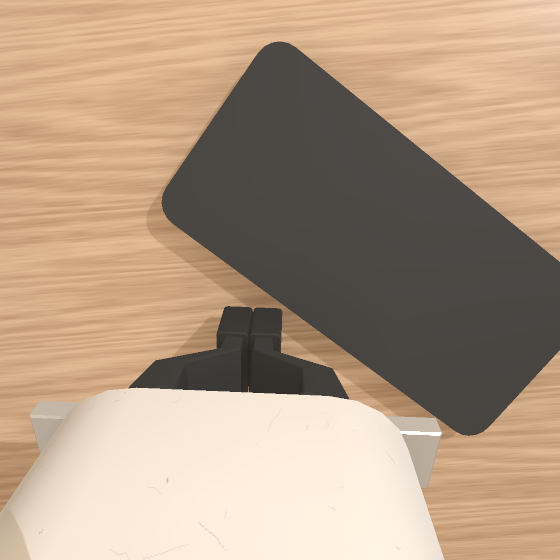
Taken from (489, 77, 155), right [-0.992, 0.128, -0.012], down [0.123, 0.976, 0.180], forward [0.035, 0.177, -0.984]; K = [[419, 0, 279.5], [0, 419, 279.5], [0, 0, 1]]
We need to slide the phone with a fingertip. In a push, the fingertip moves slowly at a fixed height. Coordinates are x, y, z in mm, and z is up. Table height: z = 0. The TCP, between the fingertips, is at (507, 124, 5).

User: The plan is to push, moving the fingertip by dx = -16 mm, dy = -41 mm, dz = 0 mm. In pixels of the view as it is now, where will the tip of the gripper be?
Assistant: (281, 222)

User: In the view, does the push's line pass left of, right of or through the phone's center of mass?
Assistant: Left of it

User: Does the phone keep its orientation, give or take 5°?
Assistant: No

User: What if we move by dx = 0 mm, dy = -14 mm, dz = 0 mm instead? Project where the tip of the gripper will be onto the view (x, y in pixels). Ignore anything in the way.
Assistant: (247, 299)

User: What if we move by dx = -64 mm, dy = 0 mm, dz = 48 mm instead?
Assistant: (484, 365)
